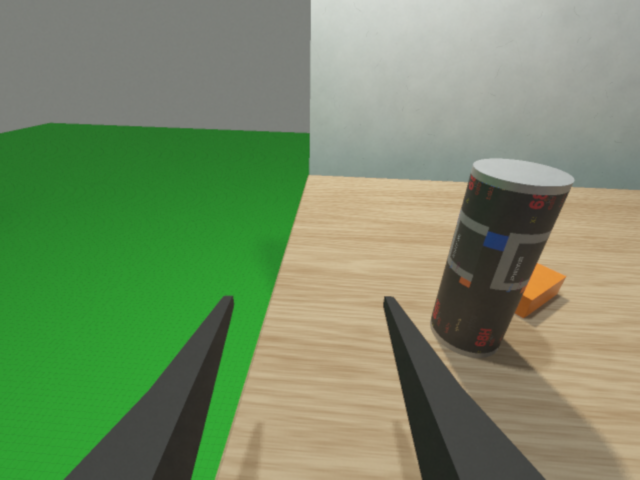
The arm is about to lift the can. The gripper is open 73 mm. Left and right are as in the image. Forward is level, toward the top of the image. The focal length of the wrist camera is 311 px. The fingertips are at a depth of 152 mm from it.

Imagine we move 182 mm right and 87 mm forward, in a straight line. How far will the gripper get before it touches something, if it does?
About 90 mm

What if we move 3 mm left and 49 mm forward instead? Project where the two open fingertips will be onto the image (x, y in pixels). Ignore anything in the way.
(247, 247) and (364, 248)

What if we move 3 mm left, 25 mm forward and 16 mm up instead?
(236, 244) and (373, 245)
